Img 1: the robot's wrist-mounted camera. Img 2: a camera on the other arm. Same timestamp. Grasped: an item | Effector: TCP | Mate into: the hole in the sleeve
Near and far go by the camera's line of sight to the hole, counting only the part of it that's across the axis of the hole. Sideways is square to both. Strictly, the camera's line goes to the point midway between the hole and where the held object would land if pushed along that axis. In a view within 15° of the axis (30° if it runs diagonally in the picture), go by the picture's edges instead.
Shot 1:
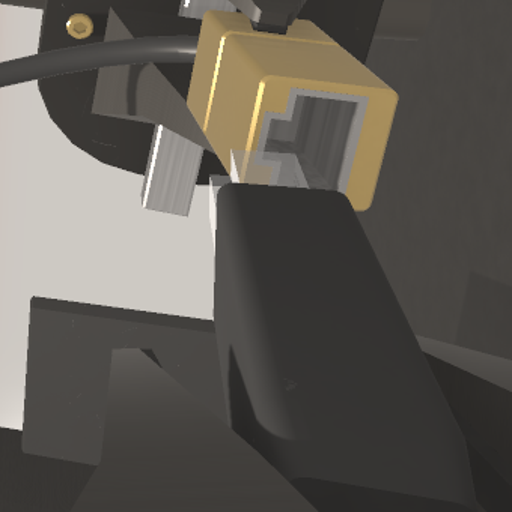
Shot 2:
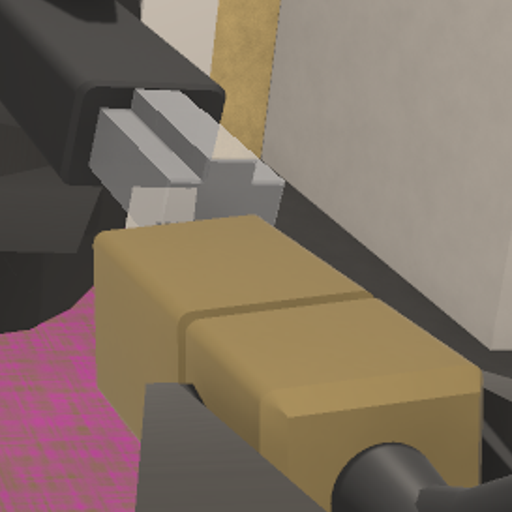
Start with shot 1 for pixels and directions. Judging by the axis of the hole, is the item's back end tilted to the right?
No
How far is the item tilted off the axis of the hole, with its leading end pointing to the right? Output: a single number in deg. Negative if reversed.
7
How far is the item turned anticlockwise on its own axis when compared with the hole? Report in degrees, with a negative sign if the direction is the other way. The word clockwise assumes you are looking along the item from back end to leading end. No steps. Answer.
8
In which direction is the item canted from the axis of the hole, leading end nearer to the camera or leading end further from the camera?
Further
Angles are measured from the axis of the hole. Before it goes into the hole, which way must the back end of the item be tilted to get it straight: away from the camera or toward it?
The back end must be tilted 8° away from the camera.
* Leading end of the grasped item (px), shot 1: (261, 197)
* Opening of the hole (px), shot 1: (317, 145)
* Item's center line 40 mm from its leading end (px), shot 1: (323, 416)
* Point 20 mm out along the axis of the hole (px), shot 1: (391, 232)
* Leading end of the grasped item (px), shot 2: (220, 214)
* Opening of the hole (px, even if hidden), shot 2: (177, 302)
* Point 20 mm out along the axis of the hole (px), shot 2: (88, 218)
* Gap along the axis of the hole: 3.5 mm
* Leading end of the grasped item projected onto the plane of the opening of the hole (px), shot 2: (241, 228)
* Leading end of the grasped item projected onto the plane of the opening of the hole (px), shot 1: (251, 183)
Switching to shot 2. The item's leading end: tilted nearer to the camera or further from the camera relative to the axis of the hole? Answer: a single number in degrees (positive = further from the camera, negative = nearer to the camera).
8
